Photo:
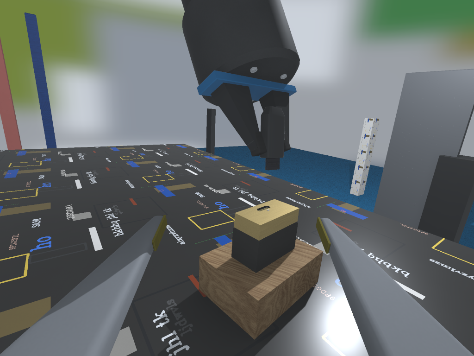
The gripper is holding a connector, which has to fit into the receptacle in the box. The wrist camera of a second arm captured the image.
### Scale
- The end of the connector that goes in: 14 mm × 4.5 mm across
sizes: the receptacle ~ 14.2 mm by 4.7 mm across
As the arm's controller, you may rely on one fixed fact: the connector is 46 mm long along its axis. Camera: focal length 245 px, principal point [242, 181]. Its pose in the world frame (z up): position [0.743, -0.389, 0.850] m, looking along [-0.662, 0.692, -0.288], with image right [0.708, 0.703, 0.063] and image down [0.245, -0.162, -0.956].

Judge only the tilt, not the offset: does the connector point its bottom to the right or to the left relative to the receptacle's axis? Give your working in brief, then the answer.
Bottom at [271, 169]
30 mm back along its center line: [272, 129]
If it were straight, that would be at [275, 129]
The difference has a component of 2.7 px to the left
At about 1.37 px/mm, that's 2.7 / 1.37 = 2.0 mm
Its top leans asin(2.0 / 30) = 4° that way, so its bottom points to the right
Answer: right

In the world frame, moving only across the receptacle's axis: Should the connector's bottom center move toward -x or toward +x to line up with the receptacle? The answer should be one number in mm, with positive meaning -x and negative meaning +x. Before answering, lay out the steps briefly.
Move to the right ≈ -3.6 mm, along [0.79, 0.61, 0.00]
Move away from the viewer ≈ 2.9 mm, along [-0.61, 0.79, 0.00]
x: -3.6 × 0.79 + 2.9 × -0.61 = -4.6 mm
Answer: 4.6

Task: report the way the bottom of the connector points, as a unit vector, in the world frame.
[0.14, -0.08, -0.99]

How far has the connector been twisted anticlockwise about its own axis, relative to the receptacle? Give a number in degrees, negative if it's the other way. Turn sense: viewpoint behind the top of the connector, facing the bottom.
0

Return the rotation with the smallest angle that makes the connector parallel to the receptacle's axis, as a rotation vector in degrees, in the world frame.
[4, 8, 0]

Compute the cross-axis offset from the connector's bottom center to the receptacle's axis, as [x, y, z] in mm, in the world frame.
[-4.6, 0.1, 0.0]

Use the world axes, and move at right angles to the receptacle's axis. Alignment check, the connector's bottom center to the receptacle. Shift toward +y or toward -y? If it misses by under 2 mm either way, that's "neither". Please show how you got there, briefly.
Move to the right ≈ -3.6 mm, along [0.79, 0.61, 0.00]
Move away from the viewer ≈ 2.9 mm, along [-0.61, 0.79, 0.00]
y: -3.6 × 0.61 + 2.9 × 0.79 = 0.1 mm
Answer: neither

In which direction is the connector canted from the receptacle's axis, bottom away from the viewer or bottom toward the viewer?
toward

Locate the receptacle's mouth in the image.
[263, 208]

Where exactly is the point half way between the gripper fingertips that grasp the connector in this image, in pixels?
[272, 152]

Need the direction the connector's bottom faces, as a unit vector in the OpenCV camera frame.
[-0.02, 0.99, 0.14]

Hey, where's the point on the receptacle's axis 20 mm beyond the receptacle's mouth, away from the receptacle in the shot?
[265, 184]

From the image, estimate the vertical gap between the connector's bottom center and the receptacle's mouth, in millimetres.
33.4 mm

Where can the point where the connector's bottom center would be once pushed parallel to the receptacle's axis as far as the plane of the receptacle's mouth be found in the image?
[267, 210]
